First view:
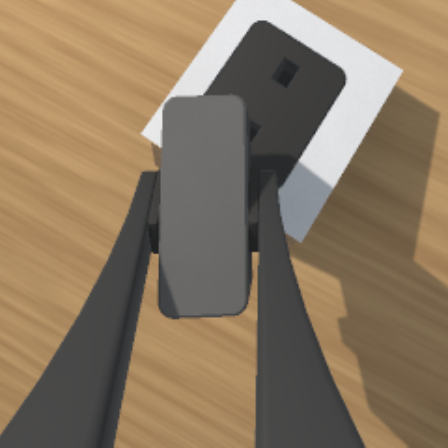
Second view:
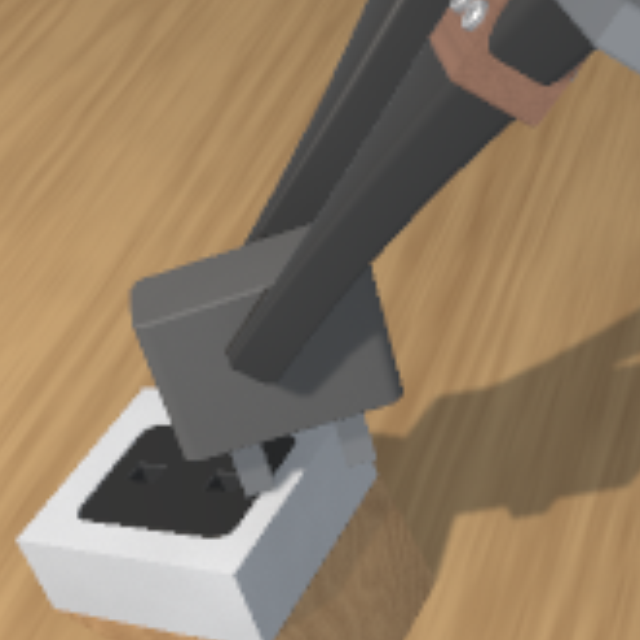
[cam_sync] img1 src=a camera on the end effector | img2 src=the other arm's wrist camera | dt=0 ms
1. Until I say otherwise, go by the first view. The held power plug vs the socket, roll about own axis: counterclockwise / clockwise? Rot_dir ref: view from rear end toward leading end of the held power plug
Counterclockwise
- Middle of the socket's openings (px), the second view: (184, 476)

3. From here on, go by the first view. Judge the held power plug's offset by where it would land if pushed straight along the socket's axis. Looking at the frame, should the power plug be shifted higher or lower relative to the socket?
Higher
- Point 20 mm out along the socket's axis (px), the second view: (154, 406)
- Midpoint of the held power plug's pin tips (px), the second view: (310, 474)
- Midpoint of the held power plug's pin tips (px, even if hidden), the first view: (220, 198)

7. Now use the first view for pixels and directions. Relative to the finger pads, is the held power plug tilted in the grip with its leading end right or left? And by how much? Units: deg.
0.0 degrees
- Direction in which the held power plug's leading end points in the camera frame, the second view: [0.32, 0.74, 0.59]
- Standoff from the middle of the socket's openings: 0.05 cm
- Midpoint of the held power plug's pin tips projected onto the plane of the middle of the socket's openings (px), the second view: (311, 476)
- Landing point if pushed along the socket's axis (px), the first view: (220, 198)
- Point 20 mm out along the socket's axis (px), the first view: (267, 90)

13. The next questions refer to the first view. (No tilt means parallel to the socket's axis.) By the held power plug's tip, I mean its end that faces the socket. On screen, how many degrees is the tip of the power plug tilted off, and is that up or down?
1.5°, up

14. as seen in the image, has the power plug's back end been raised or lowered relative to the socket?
it's been lowered.
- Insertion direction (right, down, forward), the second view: [0.35, 0.74, 0.58]
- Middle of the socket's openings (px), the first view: (266, 102)
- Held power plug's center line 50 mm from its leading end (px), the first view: (204, 201)

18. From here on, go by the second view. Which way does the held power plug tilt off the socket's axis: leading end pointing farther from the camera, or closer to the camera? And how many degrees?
Farther, 1.1 degrees

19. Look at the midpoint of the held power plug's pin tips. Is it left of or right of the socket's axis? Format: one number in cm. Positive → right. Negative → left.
2.55

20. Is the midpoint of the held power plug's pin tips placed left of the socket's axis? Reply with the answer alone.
No

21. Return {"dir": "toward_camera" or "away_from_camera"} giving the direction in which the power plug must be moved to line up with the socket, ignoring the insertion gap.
{"dir": "away_from_camera"}

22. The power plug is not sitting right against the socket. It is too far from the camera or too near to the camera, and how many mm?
Too near to the camera, by 17.6 mm.
